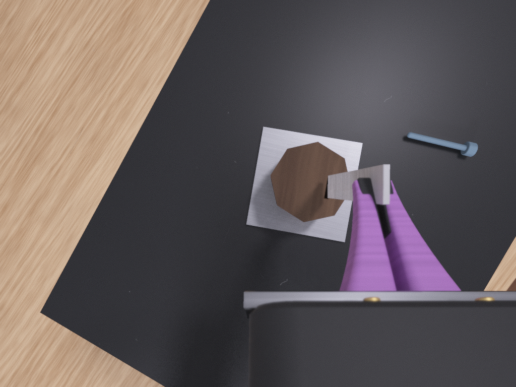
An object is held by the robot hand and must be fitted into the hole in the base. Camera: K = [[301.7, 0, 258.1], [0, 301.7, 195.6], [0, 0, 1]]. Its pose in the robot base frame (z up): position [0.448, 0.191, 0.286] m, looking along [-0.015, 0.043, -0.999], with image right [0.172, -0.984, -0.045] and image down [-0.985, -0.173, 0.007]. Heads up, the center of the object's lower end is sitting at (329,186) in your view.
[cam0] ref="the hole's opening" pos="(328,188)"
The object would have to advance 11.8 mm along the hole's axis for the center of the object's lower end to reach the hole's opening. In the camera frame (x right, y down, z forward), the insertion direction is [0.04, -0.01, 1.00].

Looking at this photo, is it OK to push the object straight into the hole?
Not yet. Tilt the object's tail end 2° left, pivoting on its tip. Roll it 10° clockwise, as seen from its tail end. Shift the object 1.0 mm right and 0.6 mm down in the image. Then guide it straight in.

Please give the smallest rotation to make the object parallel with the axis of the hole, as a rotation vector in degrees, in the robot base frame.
[-3, 0, 0]

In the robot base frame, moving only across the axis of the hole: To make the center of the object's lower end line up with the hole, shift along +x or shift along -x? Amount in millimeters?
0.4 mm -x

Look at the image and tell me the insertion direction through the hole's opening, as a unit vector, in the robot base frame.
[0.00, 0.00, -1.00]
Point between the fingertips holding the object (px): (371,181)
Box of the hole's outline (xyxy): [324, 177, 331, 198]
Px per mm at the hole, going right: 1.3
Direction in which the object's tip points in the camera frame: [0.00, -0.02, 1.00]
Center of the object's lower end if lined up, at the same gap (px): (331,187)
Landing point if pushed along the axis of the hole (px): (326,187)
